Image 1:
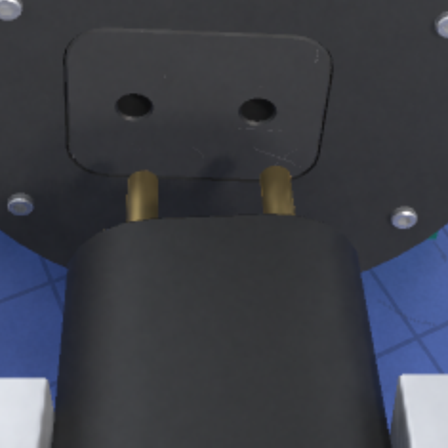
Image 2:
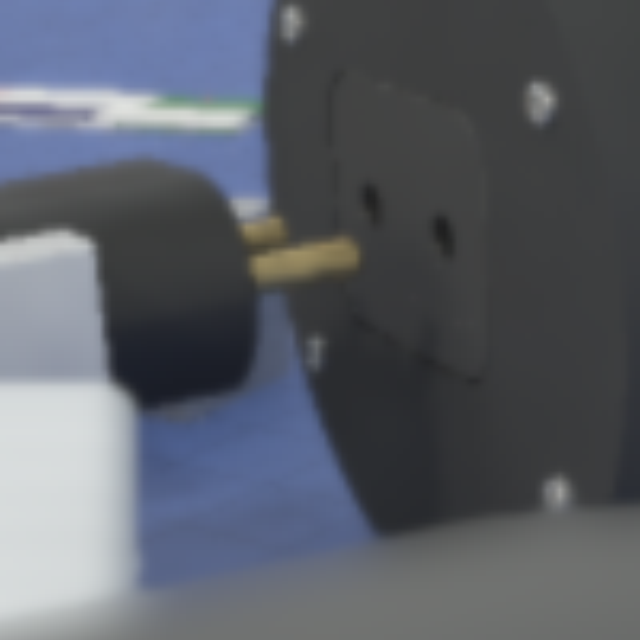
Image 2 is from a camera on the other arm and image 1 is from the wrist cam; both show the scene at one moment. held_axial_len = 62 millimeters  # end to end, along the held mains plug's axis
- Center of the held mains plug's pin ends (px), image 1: [209, 175]
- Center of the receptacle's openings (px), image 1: [196, 109]
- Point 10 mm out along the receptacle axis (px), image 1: [195, 160]
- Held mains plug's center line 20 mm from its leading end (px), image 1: [214, 300]
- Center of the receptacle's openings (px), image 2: [405, 222]
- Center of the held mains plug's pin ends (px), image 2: [317, 246]
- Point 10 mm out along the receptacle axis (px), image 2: [327, 235]
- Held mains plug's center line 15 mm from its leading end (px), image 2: [197, 269]
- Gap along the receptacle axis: 12.3 mm
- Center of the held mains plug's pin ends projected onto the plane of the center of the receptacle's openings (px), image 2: [413, 229]
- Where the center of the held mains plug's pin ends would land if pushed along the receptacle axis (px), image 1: [209, 112]
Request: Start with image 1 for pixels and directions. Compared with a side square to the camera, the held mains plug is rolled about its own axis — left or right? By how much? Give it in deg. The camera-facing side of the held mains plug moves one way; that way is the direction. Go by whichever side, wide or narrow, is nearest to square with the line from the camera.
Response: 1° right
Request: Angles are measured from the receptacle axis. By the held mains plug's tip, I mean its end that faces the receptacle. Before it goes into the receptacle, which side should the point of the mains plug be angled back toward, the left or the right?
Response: It should be angled back toward the right.
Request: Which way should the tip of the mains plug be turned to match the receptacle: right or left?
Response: Right
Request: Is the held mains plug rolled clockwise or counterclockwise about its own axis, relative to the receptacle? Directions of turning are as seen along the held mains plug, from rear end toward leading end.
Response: Counterclockwise
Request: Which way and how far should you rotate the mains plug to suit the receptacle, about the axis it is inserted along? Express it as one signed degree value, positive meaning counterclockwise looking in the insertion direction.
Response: -4°
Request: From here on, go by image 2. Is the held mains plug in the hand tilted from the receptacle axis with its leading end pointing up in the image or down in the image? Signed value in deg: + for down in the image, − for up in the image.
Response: -1
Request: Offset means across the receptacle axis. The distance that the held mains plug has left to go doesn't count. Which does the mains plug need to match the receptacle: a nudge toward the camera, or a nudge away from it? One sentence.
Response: It needs a nudge away from the camera.
